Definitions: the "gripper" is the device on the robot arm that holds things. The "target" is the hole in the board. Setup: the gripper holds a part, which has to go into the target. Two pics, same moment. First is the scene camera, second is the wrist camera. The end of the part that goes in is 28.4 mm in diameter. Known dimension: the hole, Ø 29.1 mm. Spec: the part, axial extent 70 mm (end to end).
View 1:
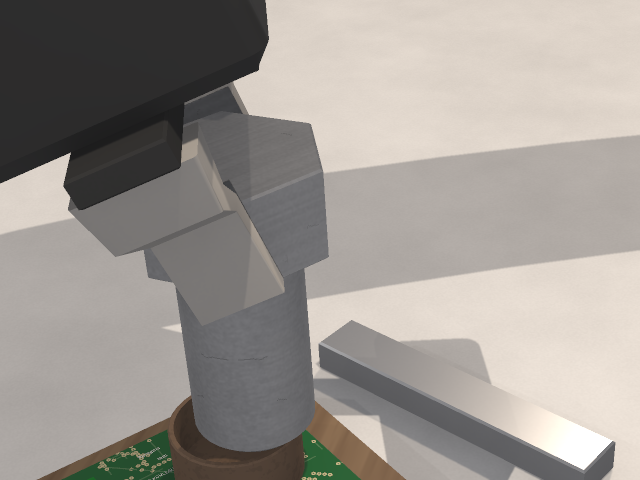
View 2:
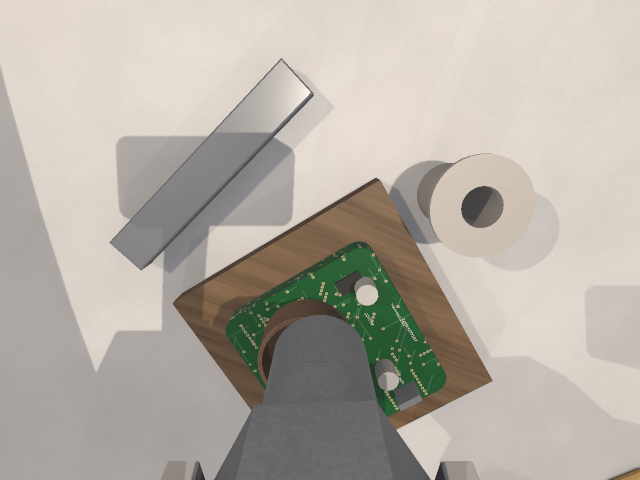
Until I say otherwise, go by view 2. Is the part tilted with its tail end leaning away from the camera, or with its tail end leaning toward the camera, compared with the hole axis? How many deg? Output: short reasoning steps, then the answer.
Leading end at [319, 354]
30 mm back along its center line: [319, 420]
If it were straight, that would be at [319, 420]
The difference has a component of 0.0 px toward the camera
At about 3.64 px/mm, that's 0.0 / 3.64 = 0.0 mm
Its tail end leans asin(0.0 / 30) = 0° that way
Answer: 0°
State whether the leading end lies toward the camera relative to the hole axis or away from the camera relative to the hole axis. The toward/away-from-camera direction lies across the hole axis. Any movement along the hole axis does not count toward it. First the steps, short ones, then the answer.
View 2: leading end at [319, 354], hole at [306, 362]
View 1: leading end at [255, 417], hole at [233, 421]
Let g be the gap along the axis, d the offset away from view 2's camera, and s the offset to the right in view 2
s ≈ 4.2 mm
In view 2 it looks -2.8 mm out along the axis: 0.52 g + 0.85 d - 0.03 s = -2.8
In view 1 it looks 0.2 mm out along the axis: 0.77 g + 0.07 d - 0.63 s = 0.2
Solving: g = 4.2 mm, d = -5.7 mm
Answer: Toward
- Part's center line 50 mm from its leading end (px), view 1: [235, 236]
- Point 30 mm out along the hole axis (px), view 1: [221, 319]
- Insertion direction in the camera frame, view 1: [0.06, 0.85, 0.52]
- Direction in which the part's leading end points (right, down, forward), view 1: [0.06, 0.85, 0.52]
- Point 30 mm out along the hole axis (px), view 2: [302, 427]
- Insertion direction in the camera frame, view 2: [0.00, -0.24, 0.97]
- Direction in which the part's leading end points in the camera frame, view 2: [0.00, -0.24, 0.97]
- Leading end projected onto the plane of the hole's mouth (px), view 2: [319, 347]
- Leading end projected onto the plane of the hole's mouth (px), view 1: [257, 430]
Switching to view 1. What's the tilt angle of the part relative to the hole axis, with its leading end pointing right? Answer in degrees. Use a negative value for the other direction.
0
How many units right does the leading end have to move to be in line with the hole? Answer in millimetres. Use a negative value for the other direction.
-5.2
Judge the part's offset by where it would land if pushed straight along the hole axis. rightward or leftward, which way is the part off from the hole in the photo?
rightward
